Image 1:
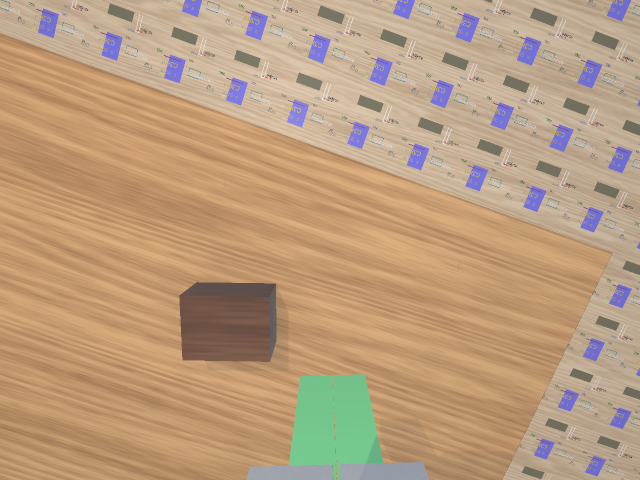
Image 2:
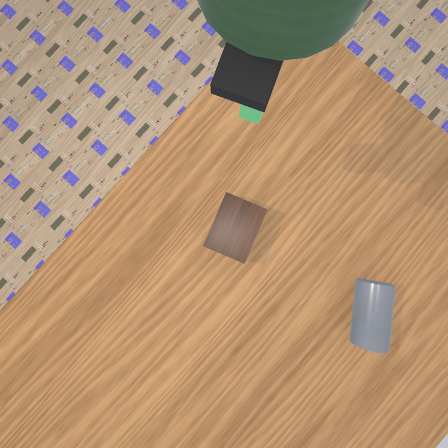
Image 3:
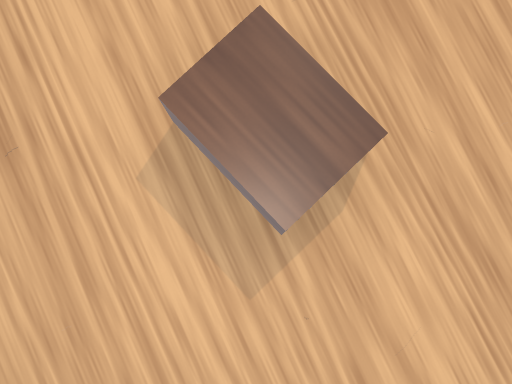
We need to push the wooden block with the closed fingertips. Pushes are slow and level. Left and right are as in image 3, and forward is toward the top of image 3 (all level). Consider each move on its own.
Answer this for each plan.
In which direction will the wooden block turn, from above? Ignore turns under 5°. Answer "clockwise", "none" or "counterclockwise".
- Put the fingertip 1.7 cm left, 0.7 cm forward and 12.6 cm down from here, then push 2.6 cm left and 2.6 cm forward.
counterclockwise
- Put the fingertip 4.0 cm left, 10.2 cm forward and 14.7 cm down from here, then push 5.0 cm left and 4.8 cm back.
counterclockwise
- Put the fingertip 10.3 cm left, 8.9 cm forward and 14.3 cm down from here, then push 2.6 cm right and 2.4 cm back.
clockwise
